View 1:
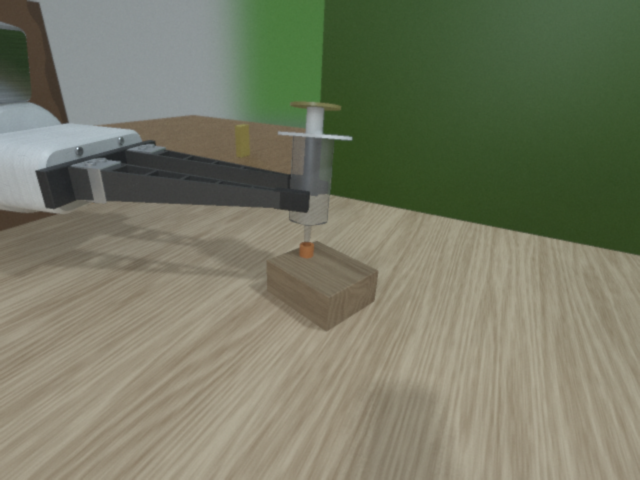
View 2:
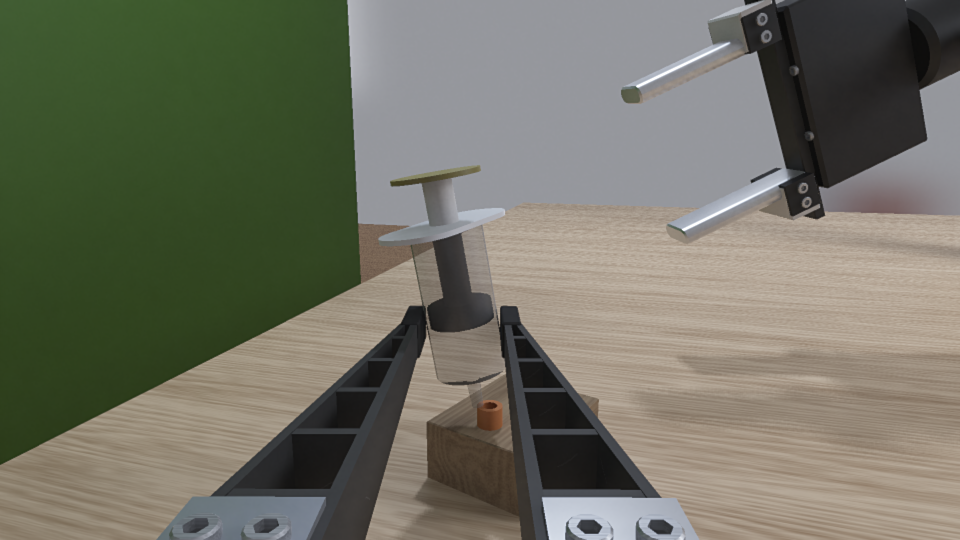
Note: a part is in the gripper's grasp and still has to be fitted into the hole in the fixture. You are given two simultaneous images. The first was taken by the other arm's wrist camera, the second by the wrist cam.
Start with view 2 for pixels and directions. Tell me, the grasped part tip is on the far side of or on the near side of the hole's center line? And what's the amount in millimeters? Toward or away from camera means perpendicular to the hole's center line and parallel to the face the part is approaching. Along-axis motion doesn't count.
1 mm to the near side

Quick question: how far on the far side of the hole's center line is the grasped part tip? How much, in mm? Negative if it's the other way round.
-1

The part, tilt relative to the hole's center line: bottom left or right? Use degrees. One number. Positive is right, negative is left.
+10

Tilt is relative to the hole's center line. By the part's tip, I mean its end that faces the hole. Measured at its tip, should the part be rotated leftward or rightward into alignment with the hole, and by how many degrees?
Leftward, 10°

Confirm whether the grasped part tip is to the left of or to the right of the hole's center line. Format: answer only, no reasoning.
Left

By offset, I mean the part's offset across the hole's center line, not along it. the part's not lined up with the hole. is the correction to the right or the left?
to the right
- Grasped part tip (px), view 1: (306, 240)
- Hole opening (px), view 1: (306, 244)
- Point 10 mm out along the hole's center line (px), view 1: (307, 228)
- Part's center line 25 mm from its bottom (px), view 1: (309, 198)
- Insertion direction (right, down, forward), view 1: [-0.05, 0.90, 0.43]
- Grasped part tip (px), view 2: (477, 405)
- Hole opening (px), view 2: (489, 405)
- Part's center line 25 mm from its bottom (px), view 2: (464, 333)
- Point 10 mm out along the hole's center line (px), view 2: (489, 376)
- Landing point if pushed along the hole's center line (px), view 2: (477, 406)
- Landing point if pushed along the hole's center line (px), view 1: (306, 241)
